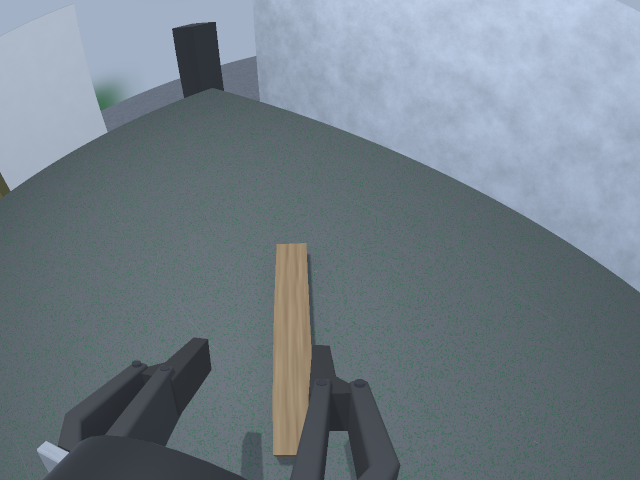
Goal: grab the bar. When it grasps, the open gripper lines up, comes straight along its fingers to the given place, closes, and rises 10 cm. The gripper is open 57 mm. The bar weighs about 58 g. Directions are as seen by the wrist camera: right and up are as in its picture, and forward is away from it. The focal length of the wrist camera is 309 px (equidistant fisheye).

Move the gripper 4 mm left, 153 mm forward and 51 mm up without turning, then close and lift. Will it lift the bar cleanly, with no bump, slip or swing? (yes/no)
yes
